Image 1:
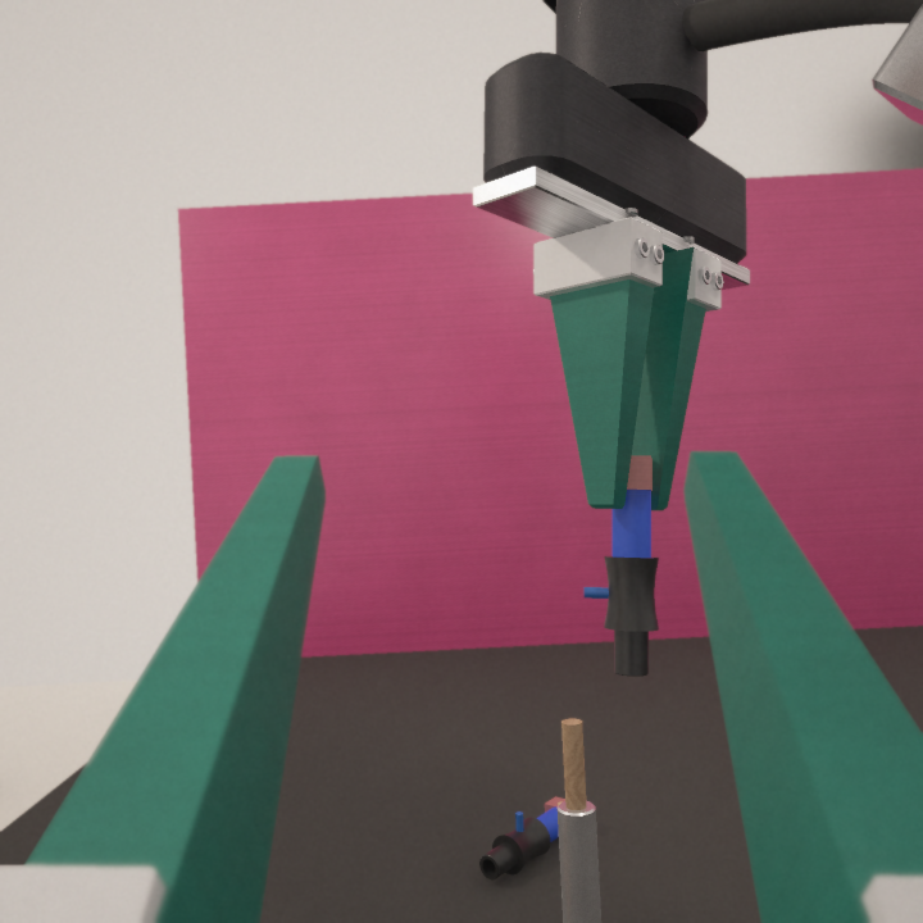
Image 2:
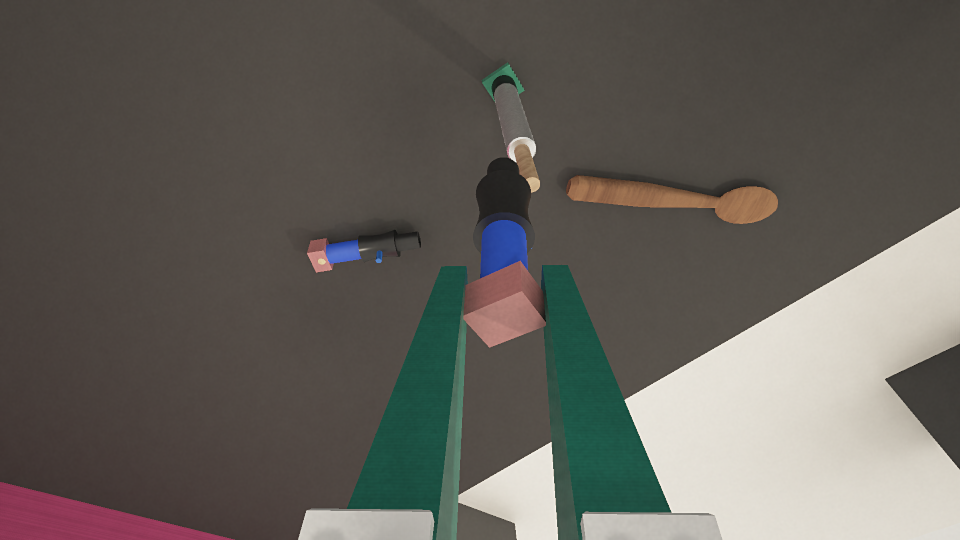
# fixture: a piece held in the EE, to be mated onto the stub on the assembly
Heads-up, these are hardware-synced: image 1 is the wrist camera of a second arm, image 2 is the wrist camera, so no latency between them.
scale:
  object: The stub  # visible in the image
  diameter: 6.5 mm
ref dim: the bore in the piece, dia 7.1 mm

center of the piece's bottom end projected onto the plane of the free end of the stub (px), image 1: [633, 720]
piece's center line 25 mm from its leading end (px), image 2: [503, 214]
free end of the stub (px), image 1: [571, 721]
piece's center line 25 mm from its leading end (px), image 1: [631, 592]
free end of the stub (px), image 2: [531, 184]
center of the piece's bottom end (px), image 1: [631, 673]
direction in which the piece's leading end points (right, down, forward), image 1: [-0.02, 1.00, -0.07]
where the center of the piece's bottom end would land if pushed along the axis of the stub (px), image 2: [498, 150]
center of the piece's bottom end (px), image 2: [503, 171]
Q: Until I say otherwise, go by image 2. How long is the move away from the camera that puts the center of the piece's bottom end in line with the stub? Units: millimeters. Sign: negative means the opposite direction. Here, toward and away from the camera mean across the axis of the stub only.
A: 17
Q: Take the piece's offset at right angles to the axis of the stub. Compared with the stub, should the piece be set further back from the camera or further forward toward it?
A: Further back
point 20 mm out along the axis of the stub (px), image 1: [568, 658]
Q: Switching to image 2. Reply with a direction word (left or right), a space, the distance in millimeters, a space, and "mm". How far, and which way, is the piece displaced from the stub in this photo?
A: left 8 mm
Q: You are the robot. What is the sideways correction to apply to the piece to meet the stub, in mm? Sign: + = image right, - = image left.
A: +8 mm
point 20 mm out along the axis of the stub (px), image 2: [540, 215]
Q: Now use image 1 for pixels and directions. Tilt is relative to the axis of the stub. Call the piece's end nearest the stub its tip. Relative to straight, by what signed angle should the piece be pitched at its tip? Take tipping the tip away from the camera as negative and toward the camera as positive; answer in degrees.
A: -4.8°
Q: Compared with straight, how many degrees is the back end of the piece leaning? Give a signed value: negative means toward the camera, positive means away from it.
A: +4.8°
